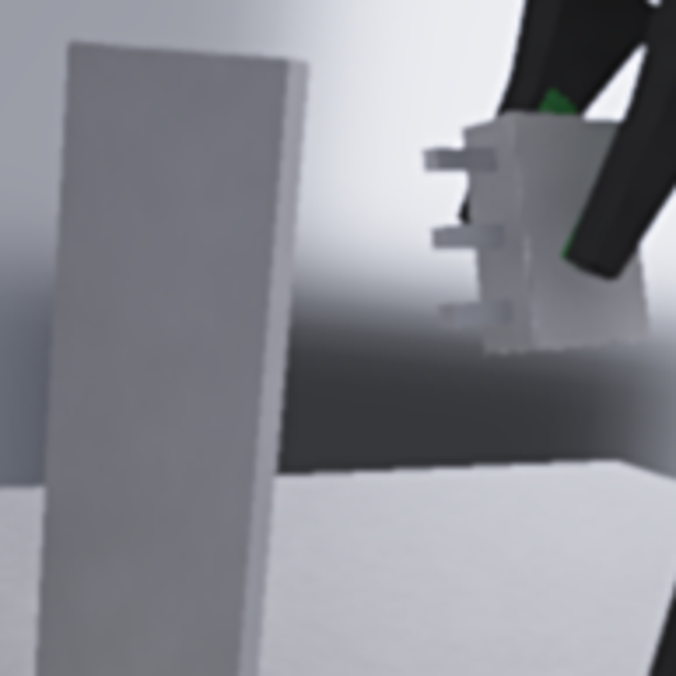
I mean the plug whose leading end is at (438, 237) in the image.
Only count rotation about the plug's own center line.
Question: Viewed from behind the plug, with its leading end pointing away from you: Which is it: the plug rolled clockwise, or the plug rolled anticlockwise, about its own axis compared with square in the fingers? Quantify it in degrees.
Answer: clockwise, 19 degrees

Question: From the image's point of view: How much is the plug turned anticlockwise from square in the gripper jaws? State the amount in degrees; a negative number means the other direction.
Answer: 19
